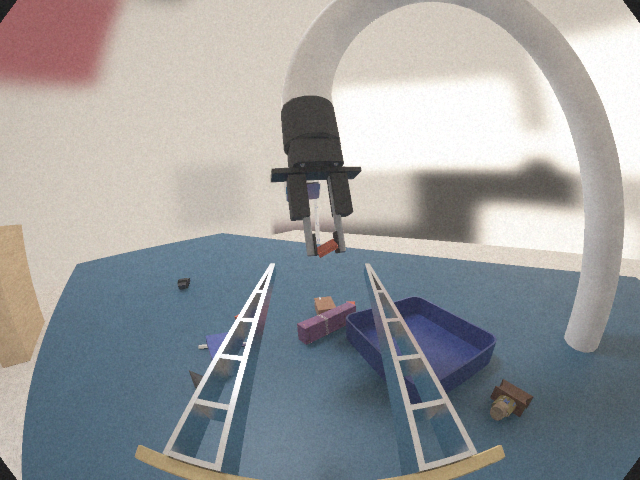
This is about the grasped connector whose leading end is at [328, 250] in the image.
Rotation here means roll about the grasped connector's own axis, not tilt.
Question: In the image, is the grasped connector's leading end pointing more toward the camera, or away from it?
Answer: Toward
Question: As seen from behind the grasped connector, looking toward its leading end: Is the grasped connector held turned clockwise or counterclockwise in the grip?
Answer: Clockwise
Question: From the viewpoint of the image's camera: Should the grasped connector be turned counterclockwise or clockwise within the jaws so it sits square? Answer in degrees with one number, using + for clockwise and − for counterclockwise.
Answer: 25
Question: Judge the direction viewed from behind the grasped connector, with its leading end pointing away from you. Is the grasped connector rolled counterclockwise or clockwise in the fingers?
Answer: Clockwise
